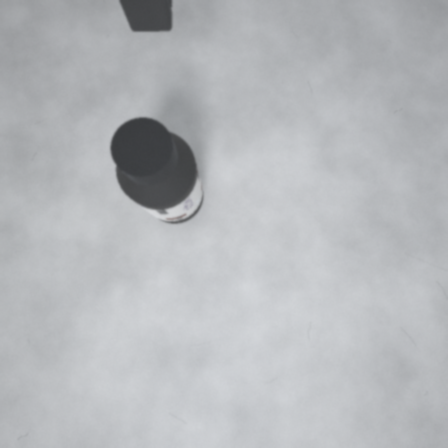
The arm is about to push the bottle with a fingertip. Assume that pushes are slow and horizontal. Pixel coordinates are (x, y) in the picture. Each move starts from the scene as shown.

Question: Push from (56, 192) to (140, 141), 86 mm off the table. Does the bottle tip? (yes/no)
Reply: yes

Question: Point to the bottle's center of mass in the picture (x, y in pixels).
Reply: (164, 180)

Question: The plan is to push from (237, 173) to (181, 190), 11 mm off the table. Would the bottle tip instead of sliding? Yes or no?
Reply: No

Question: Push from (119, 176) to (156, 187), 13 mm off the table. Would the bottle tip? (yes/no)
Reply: no
